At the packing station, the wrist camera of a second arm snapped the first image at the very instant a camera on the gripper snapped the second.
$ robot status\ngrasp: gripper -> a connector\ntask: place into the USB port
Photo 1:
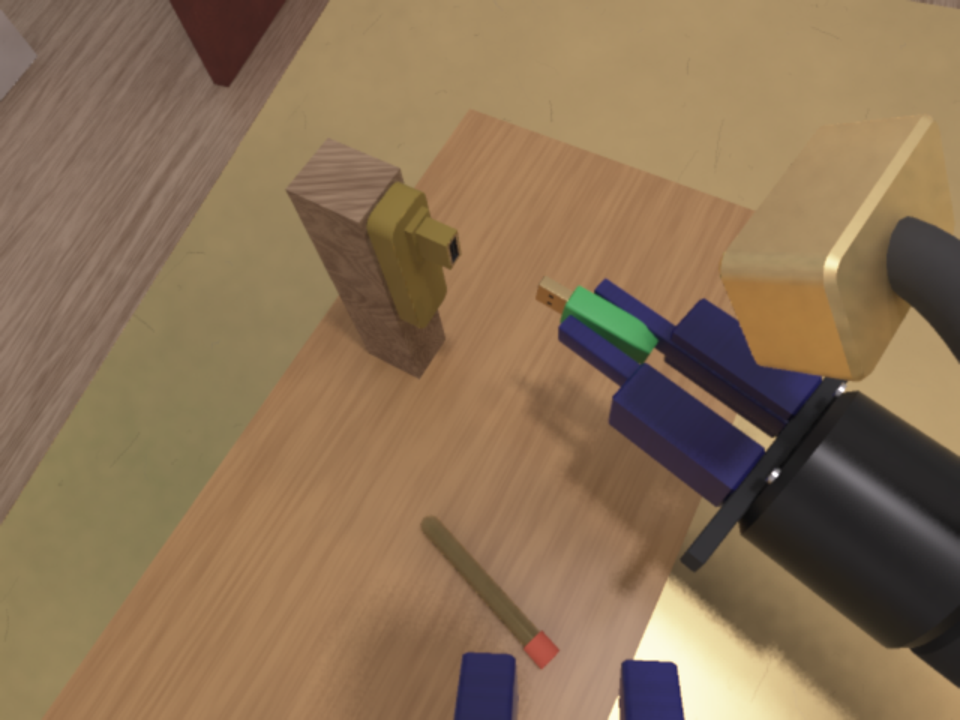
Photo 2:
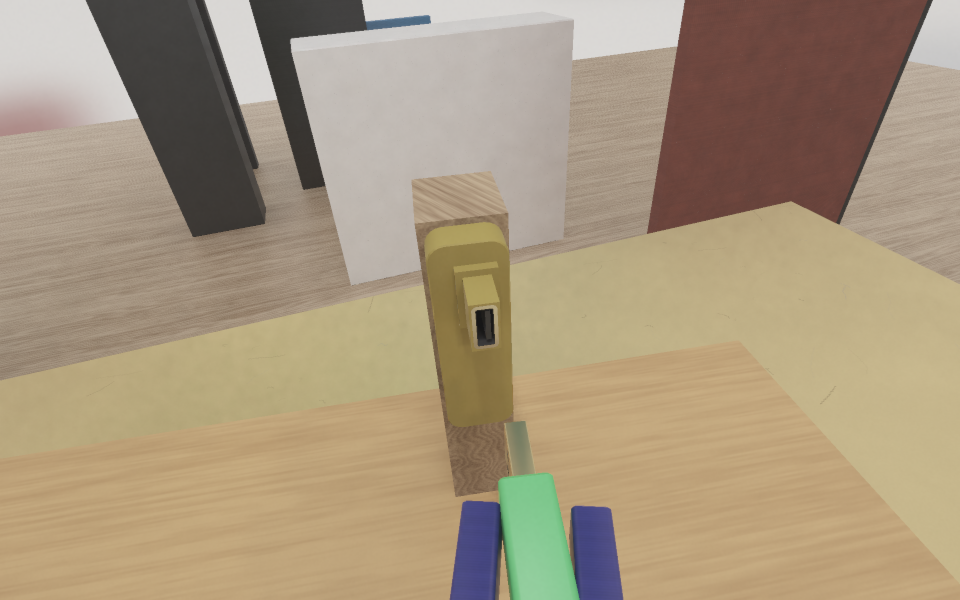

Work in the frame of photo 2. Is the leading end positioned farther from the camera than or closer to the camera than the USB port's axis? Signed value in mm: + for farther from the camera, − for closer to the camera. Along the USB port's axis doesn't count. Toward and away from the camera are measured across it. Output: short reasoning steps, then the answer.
Photo 2: leading end at (515, 436), USB port at (485, 327)
Photo 1: leading end at (539, 287), USB port at (453, 250)
Let g be the gap along the axis, d the offset away from photo 2's camera, and s the offset to the right in photo 2
s ≈ 0.8 mm
In photo 2 it looks 23.3 mm out along the axis: 0.64 g + 0.77 d = 23.3
In photo 1 it looks 33.2 mm out along the axis: 0.93 g + 0.35 d + 0.13 s = 33.2
Solving: g = 35.2 mm, d = 1.0 mm
So: 1.0
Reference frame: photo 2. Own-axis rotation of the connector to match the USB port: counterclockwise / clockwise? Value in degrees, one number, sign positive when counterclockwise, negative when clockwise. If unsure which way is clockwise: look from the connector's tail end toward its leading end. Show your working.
Across its leading end, its midline runs from (504, 438) to (525, 435)
Matched to the USB port, that would run from (504, 438) to (525, 435)
So it's rolled about 0°
So: 0
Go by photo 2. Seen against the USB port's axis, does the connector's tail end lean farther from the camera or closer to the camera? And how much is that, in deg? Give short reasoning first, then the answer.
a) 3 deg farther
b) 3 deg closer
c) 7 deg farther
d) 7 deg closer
Leading end at (515, 436)
20 mm back along its center line: (531, 536)
If it were straight, that would be at (537, 529)
The difference has a component of 7.0 px farther from the camera
At about 2.94 px/mm, that's 7.0 / 2.94 = 2.4 mm
Its tail end leans asin(2.4 / 20) = 7° that way, so its leading end points closer to the camera
So: c
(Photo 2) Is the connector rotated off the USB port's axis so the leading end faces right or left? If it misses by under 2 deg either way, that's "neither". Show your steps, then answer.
Leading end at (515, 436)
20 mm back along its center line: (531, 536)
If it were straight, that would be at (537, 529)
The difference has a component of 7.5 px left
At about 5.71 px/mm, that's 7.5 / 5.71 = 1.3 mm
Its tail end leans asin(1.3 / 20) = 4° that way, so its leading end points right
So: Right
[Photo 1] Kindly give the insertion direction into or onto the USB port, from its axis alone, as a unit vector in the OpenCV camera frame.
[-0.87, -0.43, 0.26]
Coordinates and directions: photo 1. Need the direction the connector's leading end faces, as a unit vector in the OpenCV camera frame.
[-0.84, -0.51, 0.16]
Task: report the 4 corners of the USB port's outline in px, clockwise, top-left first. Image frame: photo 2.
(475, 310), (493, 307), (495, 344), (477, 346)
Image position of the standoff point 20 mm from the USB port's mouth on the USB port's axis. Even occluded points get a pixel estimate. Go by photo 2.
(498, 382)
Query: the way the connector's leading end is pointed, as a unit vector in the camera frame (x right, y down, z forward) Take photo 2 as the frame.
[-0.10, -0.68, 0.72]
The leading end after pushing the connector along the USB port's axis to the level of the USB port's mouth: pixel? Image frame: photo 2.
(488, 329)
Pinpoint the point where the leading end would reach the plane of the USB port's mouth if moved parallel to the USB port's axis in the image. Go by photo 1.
(455, 249)
